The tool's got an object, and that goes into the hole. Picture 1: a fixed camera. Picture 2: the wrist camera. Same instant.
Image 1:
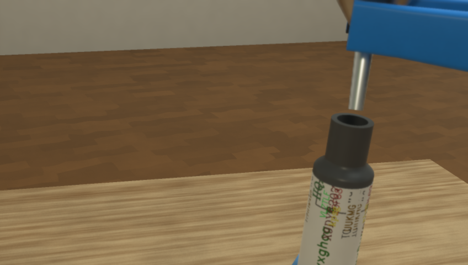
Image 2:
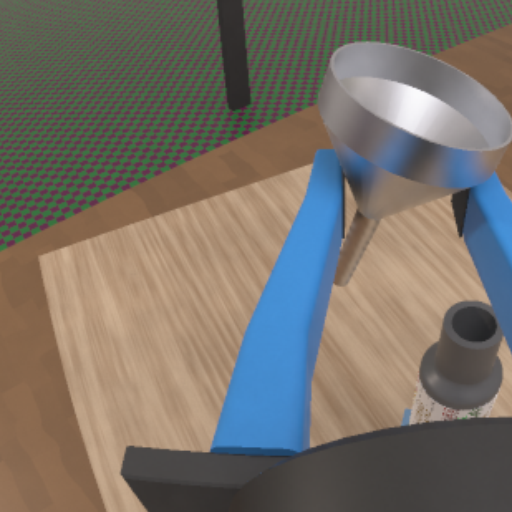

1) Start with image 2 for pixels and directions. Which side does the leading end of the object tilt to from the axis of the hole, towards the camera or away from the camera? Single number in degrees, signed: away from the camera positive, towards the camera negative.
-4
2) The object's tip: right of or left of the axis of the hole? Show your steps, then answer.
Leading end at (339, 279), hole at (474, 323)
Gap along the axis ≈ 18.7 mm
Pushed straight in, it lands at (339, 319)
Its miss has a component of 135.0 px left
Scale that way ≈ 3.18 px/mm
Offset = 135.0 / 3.18 = 42.5 mm
So: left
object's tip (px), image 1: (355, 109)
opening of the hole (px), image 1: (352, 120)
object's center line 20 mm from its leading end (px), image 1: (363, 57)
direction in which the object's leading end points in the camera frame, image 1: [-0.13, 0.99, 0.07]
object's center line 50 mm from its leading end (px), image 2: (402, 141)
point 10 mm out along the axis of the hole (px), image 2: (479, 303)
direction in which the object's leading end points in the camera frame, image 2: [-0.31, 0.76, 0.57]
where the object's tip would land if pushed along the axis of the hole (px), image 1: (347, 154)
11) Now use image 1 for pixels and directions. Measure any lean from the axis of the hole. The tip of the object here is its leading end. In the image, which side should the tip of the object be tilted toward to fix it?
Left
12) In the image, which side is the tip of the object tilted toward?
Right
